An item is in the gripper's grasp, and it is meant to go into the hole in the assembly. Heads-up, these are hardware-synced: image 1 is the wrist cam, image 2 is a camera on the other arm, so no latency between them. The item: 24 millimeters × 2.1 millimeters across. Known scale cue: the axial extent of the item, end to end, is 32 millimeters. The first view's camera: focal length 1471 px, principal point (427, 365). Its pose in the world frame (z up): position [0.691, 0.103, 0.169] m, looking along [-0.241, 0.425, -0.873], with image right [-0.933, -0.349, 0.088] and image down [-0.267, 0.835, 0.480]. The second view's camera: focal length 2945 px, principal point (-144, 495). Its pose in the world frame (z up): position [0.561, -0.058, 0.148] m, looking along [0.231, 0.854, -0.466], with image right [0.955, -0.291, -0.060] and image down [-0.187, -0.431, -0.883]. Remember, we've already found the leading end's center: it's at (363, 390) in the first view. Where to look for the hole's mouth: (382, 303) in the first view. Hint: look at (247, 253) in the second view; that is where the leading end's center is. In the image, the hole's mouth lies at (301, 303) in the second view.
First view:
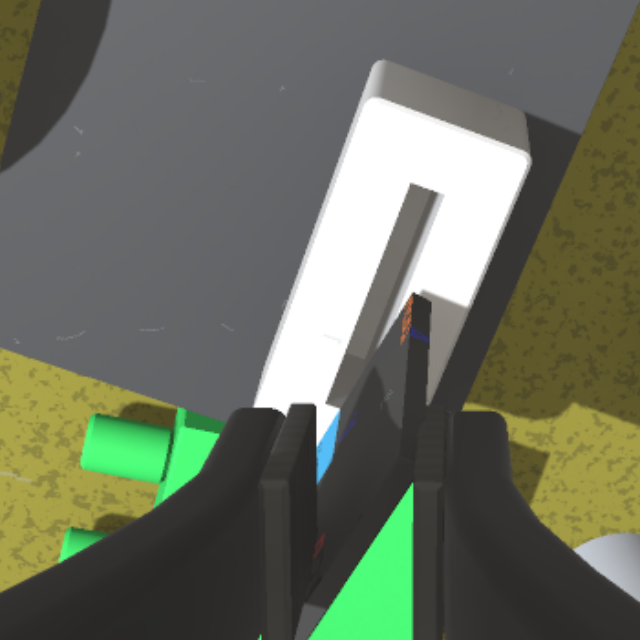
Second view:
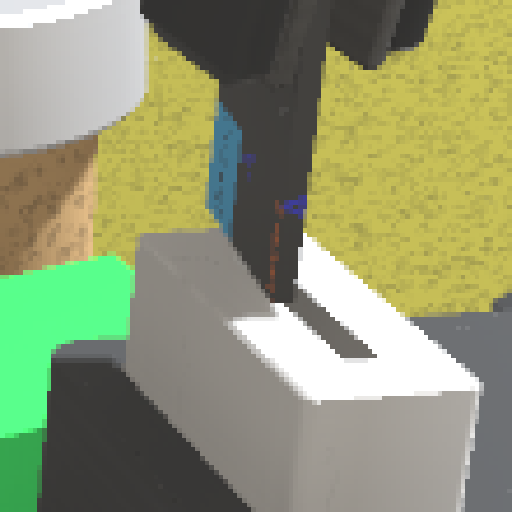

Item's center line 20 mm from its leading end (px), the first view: (348, 495)
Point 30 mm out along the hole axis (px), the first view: (363, 455)
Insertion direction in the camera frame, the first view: [0.02, -0.45, 0.90]
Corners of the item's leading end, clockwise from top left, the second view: (205, 207), (227, 207), (293, 304), (270, 304)
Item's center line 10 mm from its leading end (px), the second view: (260, 149)
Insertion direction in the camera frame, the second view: [-0.05, 0.90, 0.44]
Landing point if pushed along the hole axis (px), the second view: (246, 267)
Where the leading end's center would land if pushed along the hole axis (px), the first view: (364, 384)
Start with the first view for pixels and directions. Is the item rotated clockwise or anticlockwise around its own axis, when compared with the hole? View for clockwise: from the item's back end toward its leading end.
Clockwise
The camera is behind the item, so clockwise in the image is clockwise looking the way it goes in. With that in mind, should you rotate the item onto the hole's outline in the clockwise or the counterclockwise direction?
Rotate it in the counterclockwise direction.
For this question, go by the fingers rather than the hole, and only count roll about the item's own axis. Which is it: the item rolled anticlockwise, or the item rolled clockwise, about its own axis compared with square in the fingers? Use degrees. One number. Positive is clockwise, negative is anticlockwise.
+29.6
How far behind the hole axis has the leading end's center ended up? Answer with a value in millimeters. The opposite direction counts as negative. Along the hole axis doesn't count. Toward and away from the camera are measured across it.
+9
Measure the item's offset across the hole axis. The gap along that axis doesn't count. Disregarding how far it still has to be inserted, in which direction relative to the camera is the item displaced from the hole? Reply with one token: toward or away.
away
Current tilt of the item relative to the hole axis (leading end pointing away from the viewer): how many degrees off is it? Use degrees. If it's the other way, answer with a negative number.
0.0
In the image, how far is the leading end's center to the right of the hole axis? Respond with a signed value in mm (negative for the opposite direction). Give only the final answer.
-1
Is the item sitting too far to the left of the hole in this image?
Yes
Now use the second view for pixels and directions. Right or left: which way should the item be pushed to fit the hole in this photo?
It should be pushed to the right.
